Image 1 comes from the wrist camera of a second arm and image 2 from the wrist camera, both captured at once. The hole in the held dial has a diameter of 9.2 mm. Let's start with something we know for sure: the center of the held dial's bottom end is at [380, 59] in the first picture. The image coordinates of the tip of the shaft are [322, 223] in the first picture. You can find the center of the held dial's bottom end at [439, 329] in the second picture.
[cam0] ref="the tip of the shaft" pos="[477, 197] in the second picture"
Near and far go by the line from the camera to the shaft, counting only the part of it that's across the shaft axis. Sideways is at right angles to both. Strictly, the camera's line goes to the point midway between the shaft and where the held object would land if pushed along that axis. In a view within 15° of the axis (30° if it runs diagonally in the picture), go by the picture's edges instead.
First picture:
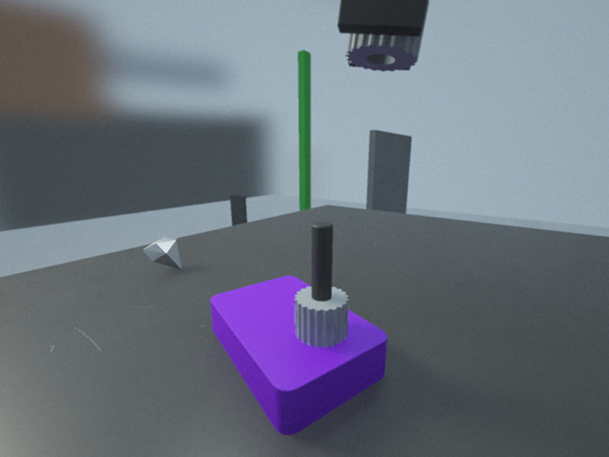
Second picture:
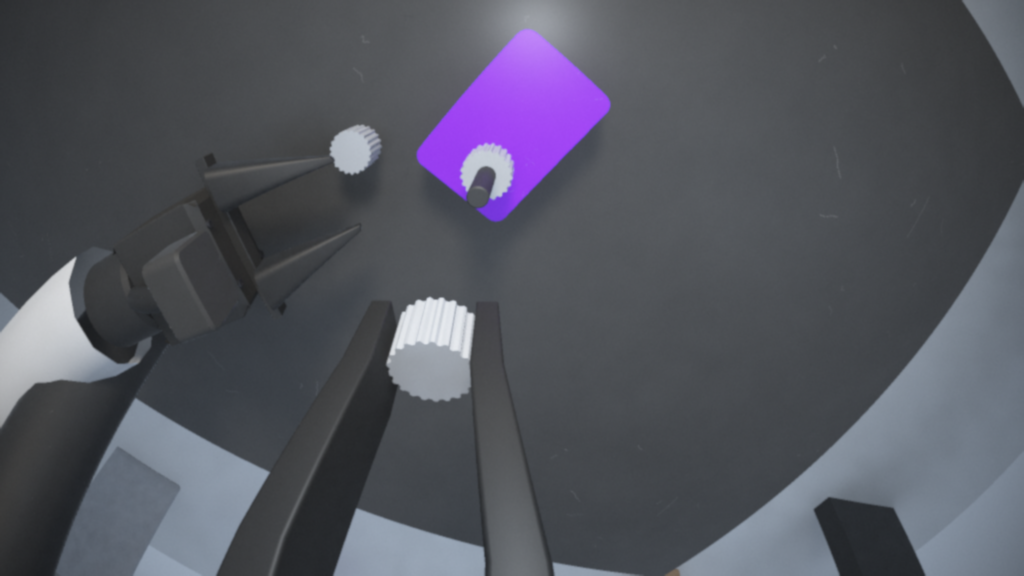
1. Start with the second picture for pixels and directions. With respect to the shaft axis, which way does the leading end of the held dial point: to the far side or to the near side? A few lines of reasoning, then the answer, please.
If it were straight, the held dial would be seen about 37° from end-on
It's seen about 44° from end-on
Its tail end leans 44 - 37 = 7° to the far side, so its leading end points to the near side
=> near side
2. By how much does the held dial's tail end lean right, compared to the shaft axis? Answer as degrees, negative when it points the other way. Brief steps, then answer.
Leading end at [439, 329]
10 mm back along its center line: [434, 354]
If it were straight, that would be at [432, 351]
The difference has a component of 2.9 px right
At about 3.74 px/mm, that's 2.9 / 3.74 = 0.8 mm
Its tail end leans asin(0.8 / 10) = 5° that way, so its leading end points left
=> +5
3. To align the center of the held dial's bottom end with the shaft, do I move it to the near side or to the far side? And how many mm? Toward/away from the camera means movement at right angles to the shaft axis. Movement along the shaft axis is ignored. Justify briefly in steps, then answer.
The second picture: leading end at [439, 329], shaft at [477, 197]
The first picture: leading end at [380, 59], shaft at [322, 223]
Let g be the gap along the axis, d the offset away from the second picture's camera, and s the offset to the right in the second picture
s ≈ 2.5 mm
In the second picture it looks 38.3 mm out along the axis: 0.33 g + 0.94 d - 0.02 s = 38.3
In the first picture it looks 54.2 mm out along the axis: 0.98 g - 0.12 d + 0.19 s = 54.2
Solving: g = 57.4 mm, d = 20.7 mm
=> 20.7 mm to the near side
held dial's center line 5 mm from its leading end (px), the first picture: [383, 42]
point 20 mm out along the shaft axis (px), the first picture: [322, 174]
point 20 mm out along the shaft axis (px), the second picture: [470, 216]
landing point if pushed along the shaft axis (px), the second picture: [467, 245]
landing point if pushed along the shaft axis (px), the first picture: [372, 229]
